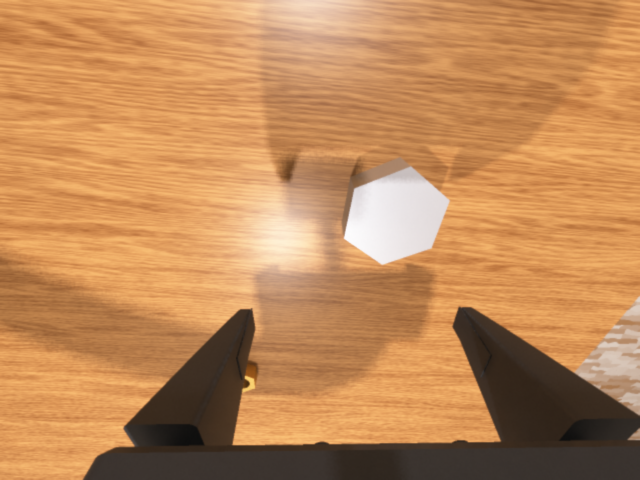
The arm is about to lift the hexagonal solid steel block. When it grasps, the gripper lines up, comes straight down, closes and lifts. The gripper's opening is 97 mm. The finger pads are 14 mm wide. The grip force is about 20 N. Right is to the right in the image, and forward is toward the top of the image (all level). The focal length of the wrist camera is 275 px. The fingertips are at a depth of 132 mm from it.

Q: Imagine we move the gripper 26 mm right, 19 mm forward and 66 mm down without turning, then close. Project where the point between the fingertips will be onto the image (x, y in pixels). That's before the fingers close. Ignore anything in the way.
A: (383, 222)

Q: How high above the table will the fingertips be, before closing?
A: 17 mm

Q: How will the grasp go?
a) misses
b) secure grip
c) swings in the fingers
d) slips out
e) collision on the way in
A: b
